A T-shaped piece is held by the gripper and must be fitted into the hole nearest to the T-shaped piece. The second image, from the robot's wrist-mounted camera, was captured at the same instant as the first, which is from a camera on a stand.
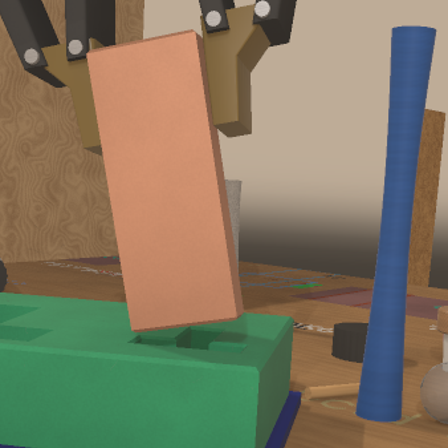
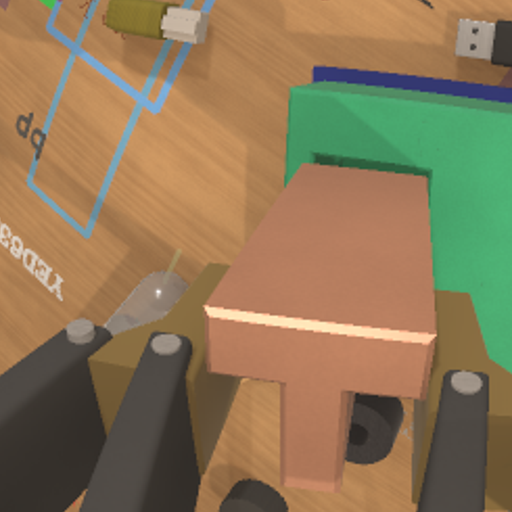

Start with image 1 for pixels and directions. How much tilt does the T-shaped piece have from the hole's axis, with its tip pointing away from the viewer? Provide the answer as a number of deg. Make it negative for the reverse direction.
-4
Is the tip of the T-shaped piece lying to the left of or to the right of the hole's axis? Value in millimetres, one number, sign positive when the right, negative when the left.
0.0
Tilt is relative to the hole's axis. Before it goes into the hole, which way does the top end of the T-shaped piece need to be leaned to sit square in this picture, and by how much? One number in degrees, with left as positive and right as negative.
-11°
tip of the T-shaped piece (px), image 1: x=197, y=319
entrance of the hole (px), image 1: x=196, y=337
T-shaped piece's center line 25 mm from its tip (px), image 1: x=185, y=245
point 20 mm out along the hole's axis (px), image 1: x=198, y=277
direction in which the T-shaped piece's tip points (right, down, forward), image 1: [0.15, 0.98, 0.13]
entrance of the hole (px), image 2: x=364, y=220
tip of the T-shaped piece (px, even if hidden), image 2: x=359, y=226
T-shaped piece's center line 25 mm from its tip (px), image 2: x=350, y=261
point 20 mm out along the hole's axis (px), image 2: x=343, y=241
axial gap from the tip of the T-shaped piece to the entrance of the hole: 5.9 mm
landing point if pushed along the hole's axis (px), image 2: x=364, y=220
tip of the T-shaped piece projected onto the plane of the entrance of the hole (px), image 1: x=196, y=337
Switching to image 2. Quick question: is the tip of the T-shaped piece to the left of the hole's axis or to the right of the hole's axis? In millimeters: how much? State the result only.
0.0 mm
